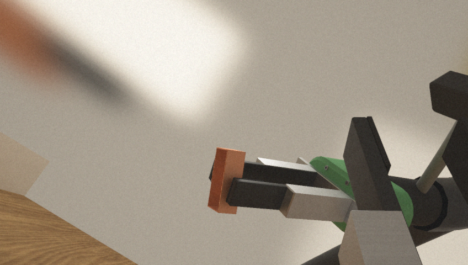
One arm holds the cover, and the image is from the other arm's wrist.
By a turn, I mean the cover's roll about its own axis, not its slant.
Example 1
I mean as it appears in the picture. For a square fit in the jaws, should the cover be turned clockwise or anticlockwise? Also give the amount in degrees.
18° clockwise
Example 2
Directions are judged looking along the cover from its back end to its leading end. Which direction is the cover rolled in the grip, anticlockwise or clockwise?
Clockwise
